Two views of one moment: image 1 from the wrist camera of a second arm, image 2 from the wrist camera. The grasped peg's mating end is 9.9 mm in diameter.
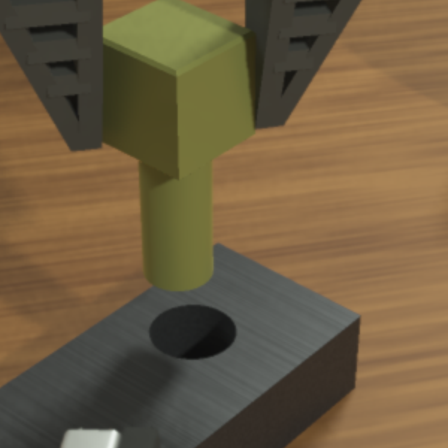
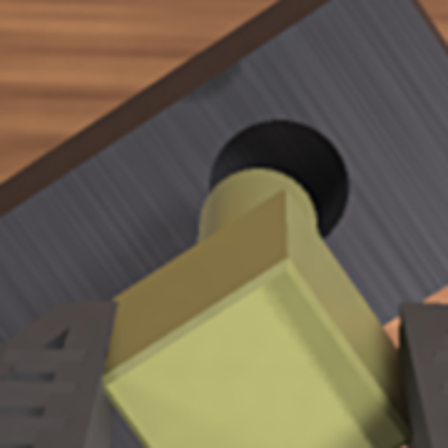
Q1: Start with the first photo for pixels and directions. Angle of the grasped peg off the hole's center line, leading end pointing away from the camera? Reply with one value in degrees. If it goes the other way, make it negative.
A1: 0
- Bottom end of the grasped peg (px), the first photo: [178, 269]
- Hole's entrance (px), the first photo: [192, 331]
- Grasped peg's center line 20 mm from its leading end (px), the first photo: [175, 148]
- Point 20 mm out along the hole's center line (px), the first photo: [191, 219]
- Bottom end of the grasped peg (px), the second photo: [258, 225]
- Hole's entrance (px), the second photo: [279, 187]
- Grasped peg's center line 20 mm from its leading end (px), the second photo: [257, 313]
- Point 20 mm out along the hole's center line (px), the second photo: [281, 264]
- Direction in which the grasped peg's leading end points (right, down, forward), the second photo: [-0.01, -0.17, 0.99]
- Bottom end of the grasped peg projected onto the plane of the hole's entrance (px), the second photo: [258, 184]
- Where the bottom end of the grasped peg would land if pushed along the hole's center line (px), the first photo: [179, 332]
